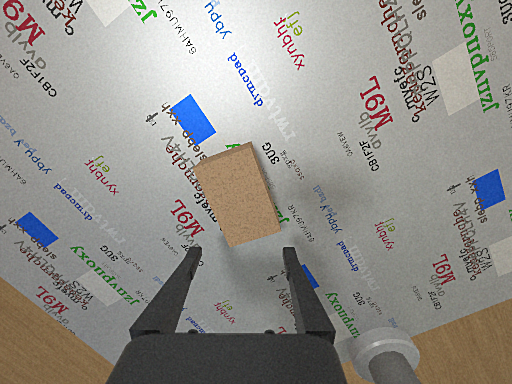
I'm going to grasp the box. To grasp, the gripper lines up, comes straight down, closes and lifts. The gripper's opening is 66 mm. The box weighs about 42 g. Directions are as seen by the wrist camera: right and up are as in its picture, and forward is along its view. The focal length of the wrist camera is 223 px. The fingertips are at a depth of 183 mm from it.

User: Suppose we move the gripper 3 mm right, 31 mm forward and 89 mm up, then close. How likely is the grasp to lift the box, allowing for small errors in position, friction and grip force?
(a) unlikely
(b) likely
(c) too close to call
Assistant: a
